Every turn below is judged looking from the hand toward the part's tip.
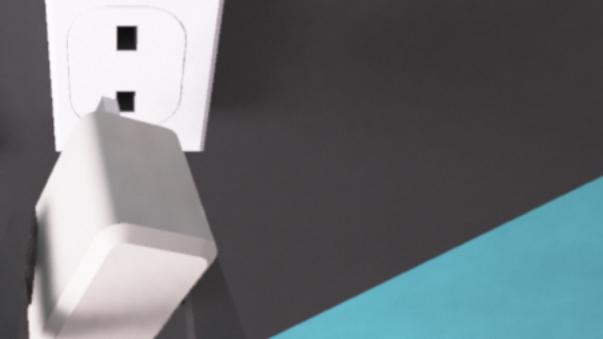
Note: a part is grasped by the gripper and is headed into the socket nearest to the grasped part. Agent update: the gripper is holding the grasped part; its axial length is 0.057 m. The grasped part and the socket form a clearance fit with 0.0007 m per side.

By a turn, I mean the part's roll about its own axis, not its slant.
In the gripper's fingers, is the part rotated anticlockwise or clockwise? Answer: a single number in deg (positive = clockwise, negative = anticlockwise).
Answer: 23
